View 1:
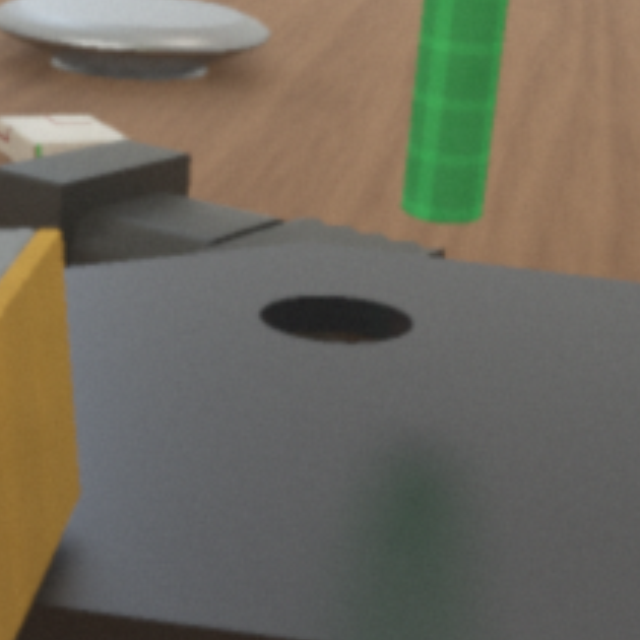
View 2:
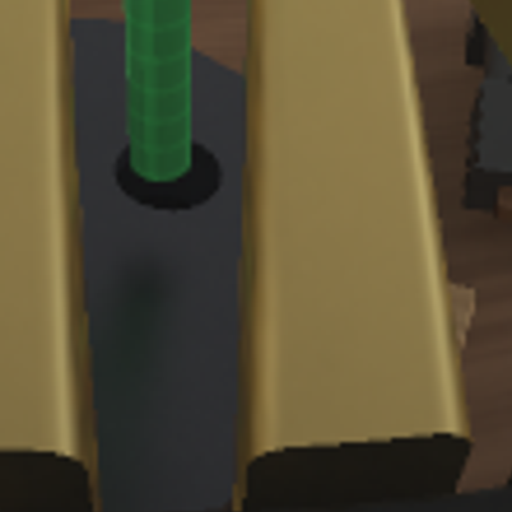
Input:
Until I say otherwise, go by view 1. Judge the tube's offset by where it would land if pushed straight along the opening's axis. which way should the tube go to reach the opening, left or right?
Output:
left
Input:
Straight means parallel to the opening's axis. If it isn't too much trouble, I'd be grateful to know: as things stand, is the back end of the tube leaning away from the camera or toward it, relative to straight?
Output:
Toward
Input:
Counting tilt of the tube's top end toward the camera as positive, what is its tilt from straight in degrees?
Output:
5°
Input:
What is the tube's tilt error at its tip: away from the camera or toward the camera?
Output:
The tip is off by 5° away from the camera.
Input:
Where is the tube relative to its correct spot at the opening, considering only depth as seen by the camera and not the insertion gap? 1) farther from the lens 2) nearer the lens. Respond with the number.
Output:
2
